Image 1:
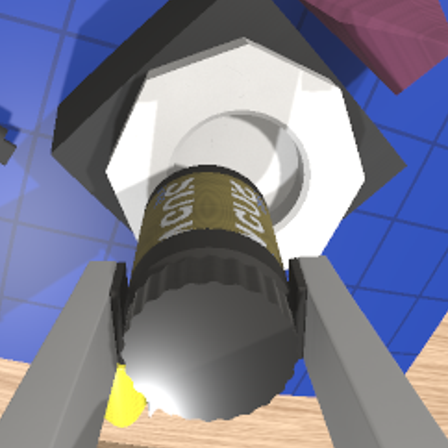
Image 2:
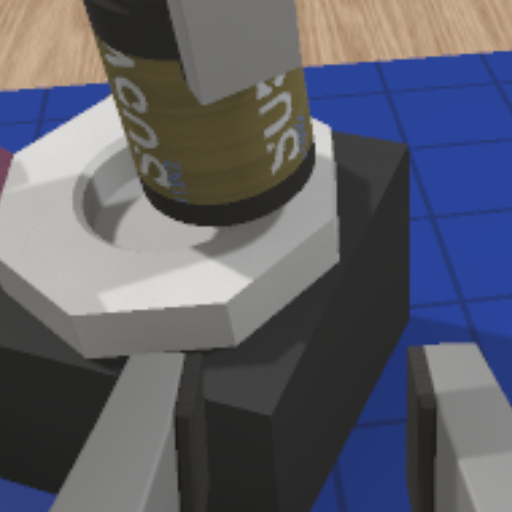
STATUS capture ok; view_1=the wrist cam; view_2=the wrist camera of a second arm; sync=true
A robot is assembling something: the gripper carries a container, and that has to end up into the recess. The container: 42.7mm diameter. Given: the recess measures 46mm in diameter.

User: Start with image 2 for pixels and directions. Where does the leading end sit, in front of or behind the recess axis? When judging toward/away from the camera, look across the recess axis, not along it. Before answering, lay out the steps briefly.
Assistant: Image 2: leading end at (229, 168), recess at (172, 181)
Image 1: leading end at (206, 222), recess at (239, 180)
Let g be the gap along the axis, d the offset away from image 2's camera, and s the offset to the right in image 2
s ≈ 14.5 mm
In image 2 it looks -0.4 mm out along the axis: 0.77 g + 0.64 d - 0.02 s = -0.4
In image 1 it looks -14.4 mm across the axis (right is positive): 0.88 d - 0.47 s = -14.4
Solving: g = 7.0 mm, d = -8.6 mm
Final answer: In front

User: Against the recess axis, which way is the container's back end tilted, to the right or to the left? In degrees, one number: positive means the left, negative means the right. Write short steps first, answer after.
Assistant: Leading end at (229, 168)
10 mm back along its center line: (222, 138)
If it were straight, that would be at (223, 136)
The difference has a component of 0.9 px to the left
At about 4.24 px/mm, that's 0.9 / 4.24 = 0.2 mm
Its back end leans asin(0.2 / 10) = 1° that way, so its leading end points to the right
Final answer: 1

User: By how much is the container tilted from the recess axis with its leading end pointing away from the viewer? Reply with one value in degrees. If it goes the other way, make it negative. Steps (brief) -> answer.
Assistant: Leading end at (229, 168)
10 mm back along its center line: (222, 138)
If it were straight, that would be at (223, 136)
The difference has a component of 1.2 px toward the viewer
At about 2.6 px/mm, that's 1.2 / 2.6 = 0.5 mm
Its back end leans asin(0.5 / 10) = 3° that way, so its leading end points away from the viewer
Final answer: 3

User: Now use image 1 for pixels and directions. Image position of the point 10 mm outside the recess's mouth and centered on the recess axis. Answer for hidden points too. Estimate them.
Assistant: (242, 192)

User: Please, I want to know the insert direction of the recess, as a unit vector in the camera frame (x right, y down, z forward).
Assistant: [-0.11, -0.34, 0.93]

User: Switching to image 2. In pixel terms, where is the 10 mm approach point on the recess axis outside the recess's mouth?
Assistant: (164, 150)

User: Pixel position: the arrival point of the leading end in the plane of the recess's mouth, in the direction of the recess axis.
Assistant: (234, 190)

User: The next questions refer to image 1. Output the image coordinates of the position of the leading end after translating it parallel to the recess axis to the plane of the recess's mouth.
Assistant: (205, 213)

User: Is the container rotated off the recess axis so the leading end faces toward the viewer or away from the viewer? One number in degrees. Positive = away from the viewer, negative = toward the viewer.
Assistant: 2

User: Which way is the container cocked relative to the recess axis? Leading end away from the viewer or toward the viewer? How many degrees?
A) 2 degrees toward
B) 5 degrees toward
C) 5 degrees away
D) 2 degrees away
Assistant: D

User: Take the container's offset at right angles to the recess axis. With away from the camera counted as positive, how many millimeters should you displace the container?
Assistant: -9.9 mm
